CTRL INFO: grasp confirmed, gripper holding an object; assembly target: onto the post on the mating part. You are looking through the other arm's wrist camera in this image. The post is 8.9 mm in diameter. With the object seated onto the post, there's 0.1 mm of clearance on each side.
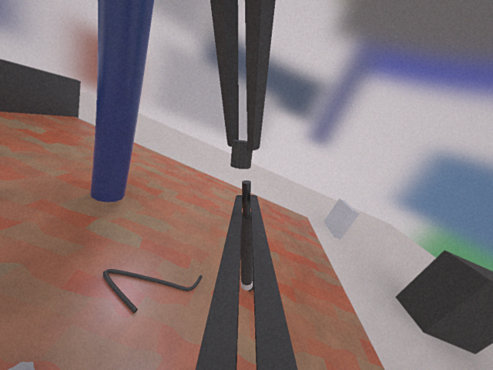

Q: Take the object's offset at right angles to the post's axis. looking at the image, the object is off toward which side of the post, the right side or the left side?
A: the left side
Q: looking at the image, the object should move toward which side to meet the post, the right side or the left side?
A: the right side
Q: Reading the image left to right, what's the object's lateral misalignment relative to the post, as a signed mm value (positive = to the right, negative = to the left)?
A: -5.3 mm
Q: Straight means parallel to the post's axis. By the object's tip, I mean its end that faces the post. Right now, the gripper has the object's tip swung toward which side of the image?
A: Left
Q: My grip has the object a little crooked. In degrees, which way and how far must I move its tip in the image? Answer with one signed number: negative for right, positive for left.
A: -6°
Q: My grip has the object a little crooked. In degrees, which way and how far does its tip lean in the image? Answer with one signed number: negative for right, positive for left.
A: 6°
